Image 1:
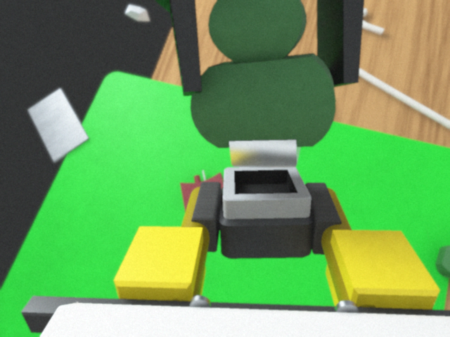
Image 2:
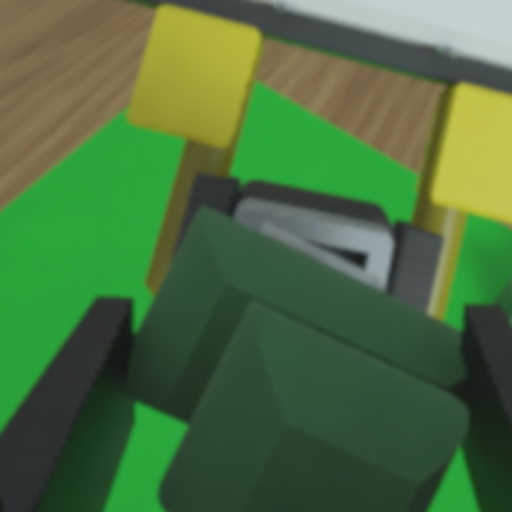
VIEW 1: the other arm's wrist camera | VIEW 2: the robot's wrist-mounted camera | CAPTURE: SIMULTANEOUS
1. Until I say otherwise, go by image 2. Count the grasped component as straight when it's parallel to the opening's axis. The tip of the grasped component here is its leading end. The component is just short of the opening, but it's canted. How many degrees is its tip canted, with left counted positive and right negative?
+5°

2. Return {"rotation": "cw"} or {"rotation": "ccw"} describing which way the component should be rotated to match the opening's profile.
{"rotation": "ccw"}

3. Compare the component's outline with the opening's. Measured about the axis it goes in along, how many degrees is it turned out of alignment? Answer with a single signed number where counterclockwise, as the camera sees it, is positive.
-15 degrees

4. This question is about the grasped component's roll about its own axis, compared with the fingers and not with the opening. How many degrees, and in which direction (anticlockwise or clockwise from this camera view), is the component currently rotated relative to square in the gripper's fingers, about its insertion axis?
25°, clockwise

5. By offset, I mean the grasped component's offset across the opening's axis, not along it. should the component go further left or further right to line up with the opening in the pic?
further right

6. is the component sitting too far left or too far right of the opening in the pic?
too far left

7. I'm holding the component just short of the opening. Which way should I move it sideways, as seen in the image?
Right.

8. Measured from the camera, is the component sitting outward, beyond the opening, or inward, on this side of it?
Inward
